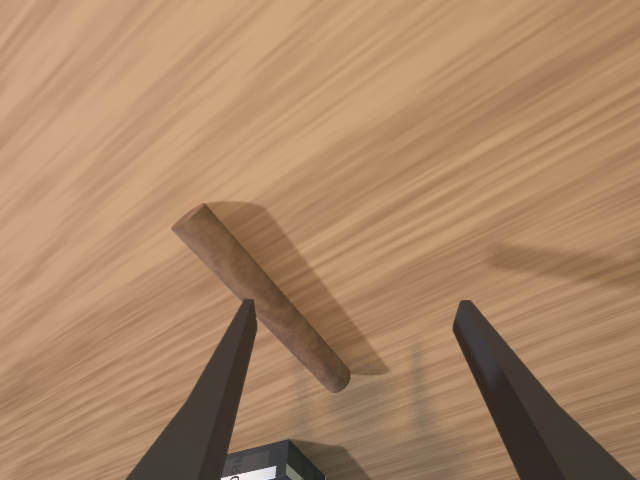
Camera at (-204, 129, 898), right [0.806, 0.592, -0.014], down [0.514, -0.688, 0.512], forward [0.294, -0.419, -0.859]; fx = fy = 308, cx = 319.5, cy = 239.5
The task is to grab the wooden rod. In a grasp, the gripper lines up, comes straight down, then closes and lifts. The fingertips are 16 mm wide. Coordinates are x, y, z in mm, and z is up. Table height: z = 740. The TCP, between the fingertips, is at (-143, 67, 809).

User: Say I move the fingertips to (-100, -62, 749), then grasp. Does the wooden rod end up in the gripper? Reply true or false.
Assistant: false
